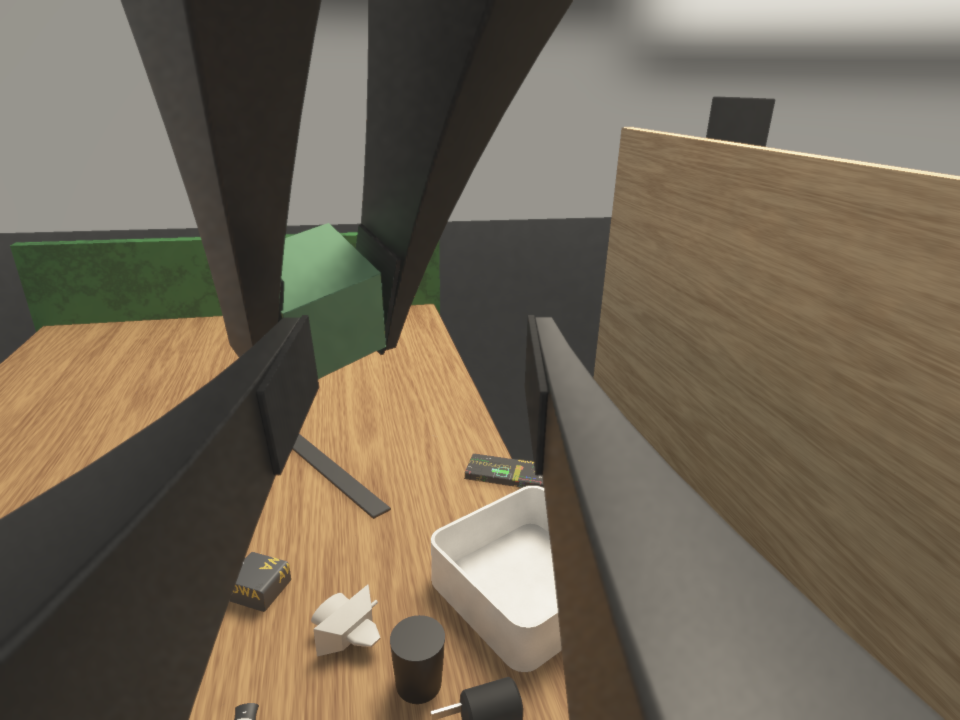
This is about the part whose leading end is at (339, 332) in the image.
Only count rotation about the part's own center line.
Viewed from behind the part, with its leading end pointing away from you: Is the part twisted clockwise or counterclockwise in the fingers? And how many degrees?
12.7 degrees clockwise

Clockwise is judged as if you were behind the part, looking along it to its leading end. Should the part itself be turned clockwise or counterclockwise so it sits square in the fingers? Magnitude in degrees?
12.7 degrees counterclockwise

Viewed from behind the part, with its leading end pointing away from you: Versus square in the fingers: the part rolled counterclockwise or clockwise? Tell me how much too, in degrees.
12.7 degrees clockwise

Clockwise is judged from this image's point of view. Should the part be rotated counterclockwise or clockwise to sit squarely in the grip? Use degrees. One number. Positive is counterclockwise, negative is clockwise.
-12.7
